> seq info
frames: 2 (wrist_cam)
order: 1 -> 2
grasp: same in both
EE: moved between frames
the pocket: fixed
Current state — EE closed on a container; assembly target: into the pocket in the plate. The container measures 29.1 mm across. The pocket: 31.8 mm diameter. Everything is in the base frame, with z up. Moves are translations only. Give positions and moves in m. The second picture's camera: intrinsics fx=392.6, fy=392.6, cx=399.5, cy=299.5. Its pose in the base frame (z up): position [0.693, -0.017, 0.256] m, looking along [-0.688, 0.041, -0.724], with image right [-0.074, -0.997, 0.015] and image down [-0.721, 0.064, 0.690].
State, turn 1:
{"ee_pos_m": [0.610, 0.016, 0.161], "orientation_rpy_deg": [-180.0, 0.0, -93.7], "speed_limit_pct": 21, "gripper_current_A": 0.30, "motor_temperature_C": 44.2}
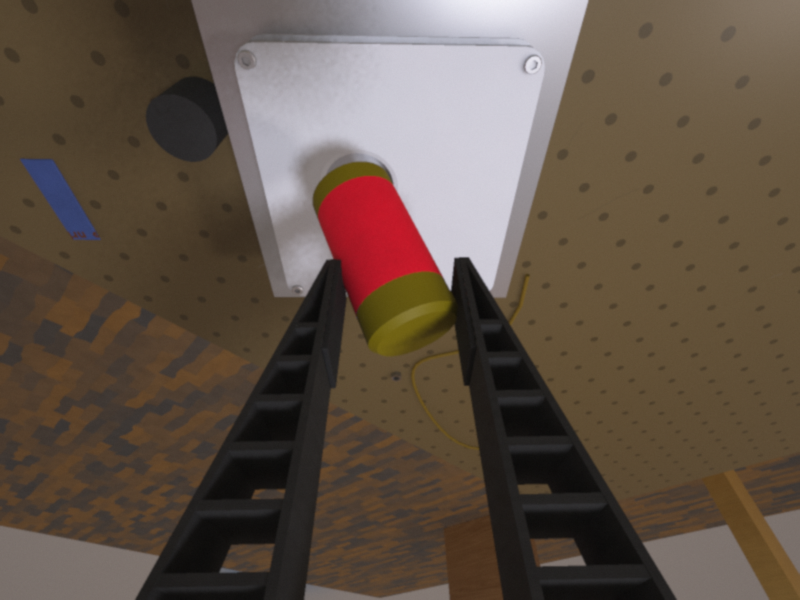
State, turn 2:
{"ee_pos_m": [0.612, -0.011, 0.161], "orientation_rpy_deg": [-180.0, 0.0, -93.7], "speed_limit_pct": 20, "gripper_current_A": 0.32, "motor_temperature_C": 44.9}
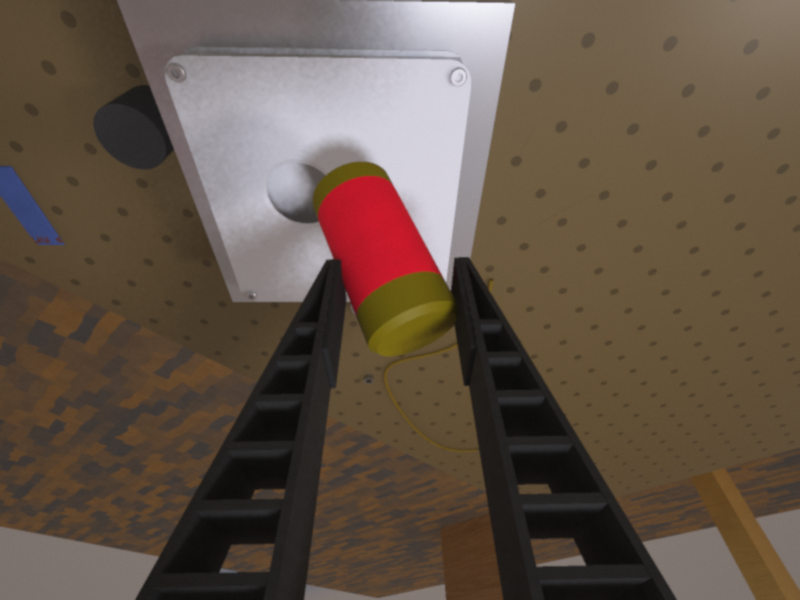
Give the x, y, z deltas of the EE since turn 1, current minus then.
[0.002, -0.027, 0.000]

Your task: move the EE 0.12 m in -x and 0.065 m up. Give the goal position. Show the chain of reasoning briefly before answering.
Now at [0.612, -0.011, 0.161]
Move by [-0.120, 0.000, 0.065]
x: 0.612 - 0.120 = 0.492
y: -0.011 + 0.000 = -0.011
z: 0.161 + 0.065 = 0.226
Answer: [0.492, -0.011, 0.226]
